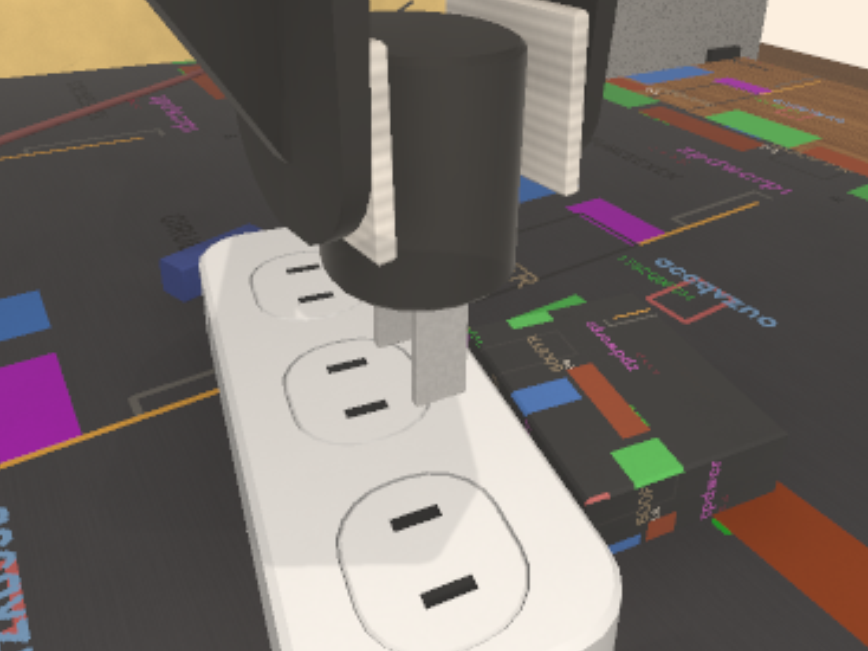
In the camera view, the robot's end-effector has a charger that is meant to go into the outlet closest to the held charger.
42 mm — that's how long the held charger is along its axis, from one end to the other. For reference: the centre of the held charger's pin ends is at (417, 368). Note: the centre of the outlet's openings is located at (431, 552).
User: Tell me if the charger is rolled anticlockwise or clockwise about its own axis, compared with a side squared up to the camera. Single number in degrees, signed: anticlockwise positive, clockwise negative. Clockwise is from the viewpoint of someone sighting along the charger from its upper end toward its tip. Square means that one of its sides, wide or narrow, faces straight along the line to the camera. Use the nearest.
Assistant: 22.7
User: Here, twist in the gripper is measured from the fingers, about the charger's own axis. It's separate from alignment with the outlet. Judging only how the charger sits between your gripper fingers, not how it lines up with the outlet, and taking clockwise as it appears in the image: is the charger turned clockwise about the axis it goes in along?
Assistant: Yes
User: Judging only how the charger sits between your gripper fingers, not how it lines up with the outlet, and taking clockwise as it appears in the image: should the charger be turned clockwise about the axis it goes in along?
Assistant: No
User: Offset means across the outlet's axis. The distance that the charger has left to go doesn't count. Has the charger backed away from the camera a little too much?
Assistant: Yes
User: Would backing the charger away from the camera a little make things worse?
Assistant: Yes
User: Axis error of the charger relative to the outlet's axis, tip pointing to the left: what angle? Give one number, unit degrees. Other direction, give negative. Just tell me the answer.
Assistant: -0.1
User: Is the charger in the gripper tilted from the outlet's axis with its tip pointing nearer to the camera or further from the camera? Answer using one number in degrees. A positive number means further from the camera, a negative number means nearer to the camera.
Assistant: 0.0
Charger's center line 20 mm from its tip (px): (417, 224)
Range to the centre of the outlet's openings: 11.3 cm
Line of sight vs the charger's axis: 52.9 degrees
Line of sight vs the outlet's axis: 40.6 degrees
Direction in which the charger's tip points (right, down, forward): [-0.06, 0.92, 0.39]
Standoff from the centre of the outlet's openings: 26.8 mm
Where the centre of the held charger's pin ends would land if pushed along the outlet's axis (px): (417, 526)
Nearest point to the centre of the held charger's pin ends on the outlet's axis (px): (434, 390)
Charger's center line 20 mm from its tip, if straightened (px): (418, 224)
